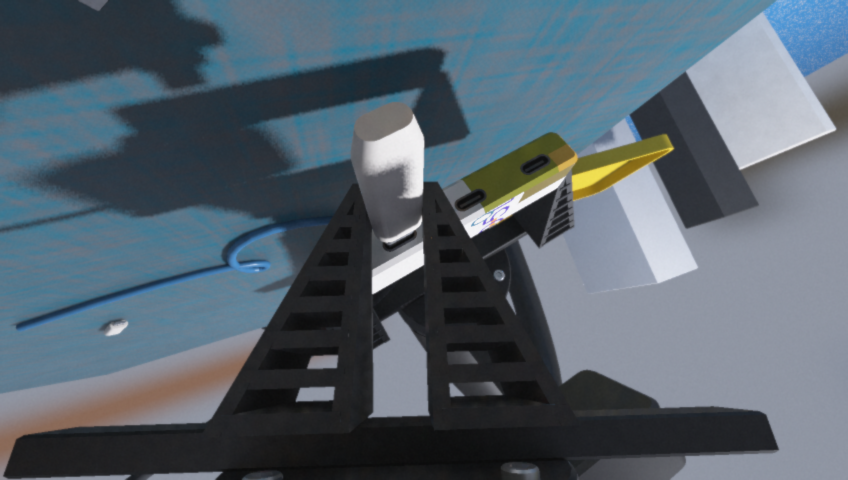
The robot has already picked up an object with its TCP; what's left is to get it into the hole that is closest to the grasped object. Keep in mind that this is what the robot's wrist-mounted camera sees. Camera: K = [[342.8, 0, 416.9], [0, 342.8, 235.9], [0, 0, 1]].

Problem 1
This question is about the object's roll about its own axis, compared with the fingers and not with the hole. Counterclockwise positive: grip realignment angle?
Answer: -29°
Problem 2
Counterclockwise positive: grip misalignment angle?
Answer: +29°
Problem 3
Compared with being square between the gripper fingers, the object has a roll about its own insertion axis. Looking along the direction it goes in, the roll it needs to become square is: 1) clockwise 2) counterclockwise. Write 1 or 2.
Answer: 1
